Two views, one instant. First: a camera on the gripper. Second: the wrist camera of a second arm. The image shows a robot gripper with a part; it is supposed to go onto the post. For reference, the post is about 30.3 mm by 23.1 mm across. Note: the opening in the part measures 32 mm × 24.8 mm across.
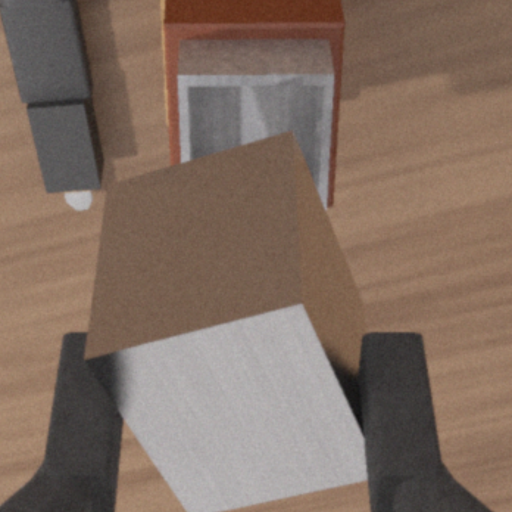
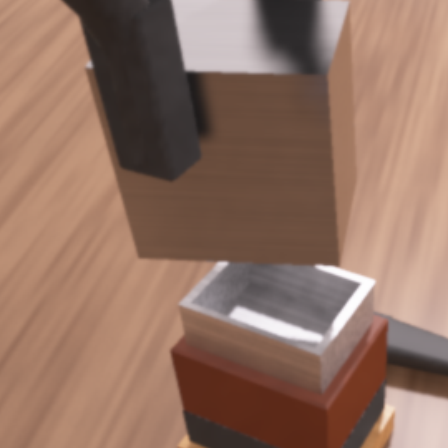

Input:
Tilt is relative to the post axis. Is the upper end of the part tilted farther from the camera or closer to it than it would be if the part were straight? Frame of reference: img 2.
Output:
farther
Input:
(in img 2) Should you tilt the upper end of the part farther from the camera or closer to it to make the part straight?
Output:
closer
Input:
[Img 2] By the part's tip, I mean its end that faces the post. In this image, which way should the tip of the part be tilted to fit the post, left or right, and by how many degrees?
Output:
Left, 2.3 degrees
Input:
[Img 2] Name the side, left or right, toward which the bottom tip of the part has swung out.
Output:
right
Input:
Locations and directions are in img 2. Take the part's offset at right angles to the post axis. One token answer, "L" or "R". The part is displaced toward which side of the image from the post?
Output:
L
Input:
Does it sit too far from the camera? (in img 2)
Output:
Yes.
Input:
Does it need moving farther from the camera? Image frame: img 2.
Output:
No.
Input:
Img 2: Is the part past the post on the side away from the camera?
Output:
Yes
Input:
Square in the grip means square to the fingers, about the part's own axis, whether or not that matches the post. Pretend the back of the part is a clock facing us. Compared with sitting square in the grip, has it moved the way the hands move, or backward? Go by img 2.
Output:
It has moved backward, 20.0°.
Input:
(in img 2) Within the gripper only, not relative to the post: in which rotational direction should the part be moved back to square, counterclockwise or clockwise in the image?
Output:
Clockwise
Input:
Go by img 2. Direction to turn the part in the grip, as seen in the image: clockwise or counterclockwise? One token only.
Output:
clockwise
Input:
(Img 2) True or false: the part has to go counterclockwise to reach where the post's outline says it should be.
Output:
False.
